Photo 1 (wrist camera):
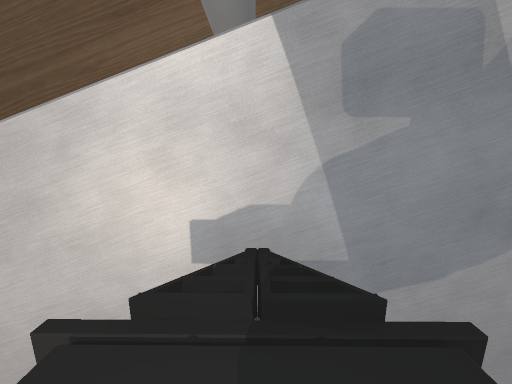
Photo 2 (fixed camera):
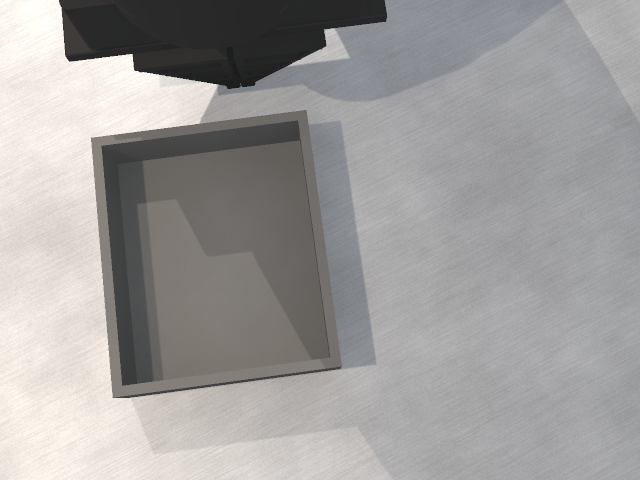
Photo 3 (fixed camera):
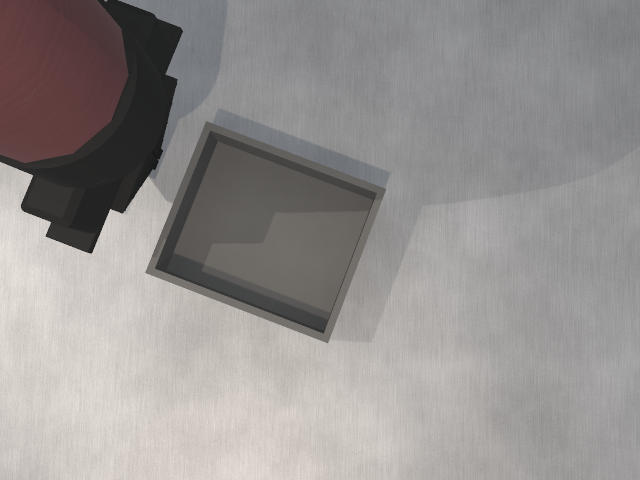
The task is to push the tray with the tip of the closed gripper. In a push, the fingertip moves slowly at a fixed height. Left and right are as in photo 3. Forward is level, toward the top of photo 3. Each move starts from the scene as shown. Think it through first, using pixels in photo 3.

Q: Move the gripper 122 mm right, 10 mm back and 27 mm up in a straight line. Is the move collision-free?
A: Path of the gripper's tip: (144, 154) to (355, 162)
Height above the table: 4 mm to 32 mm
After 22 mm, a finger hits the tray at (203, 128).
Answer: No

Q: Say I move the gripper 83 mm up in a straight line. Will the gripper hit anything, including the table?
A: Path of the gripper's tip: (144, 154) to (96, 116)
Height above the table: 4 mm to 87 mm
Nothing is in the way.
Answer: No.

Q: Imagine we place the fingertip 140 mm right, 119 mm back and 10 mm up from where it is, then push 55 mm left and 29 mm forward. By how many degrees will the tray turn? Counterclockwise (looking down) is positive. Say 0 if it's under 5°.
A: Center of mass: (269, 233)
Path: (387, 363) to (289, 311)
Looking along the push, its line passes 33 mm left of the center of mass.
Pushing on the left turns it clockwise.
Answer: -13

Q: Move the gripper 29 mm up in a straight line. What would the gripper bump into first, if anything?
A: Path of the gripper's tip: (144, 154) to (130, 143)
Height above the table: 4 mm to 33 mm
Nothing is in the way.
Answer: Nothing

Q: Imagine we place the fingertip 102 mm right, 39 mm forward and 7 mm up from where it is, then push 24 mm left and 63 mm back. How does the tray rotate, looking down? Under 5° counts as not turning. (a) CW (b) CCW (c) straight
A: Center of mass: (269, 233)
Path: (320, 84) to (278, 192)
Looking along the push, its line passes 3 mm right of the center of mass.
That leaves almost no lever to turn it.
Answer: c
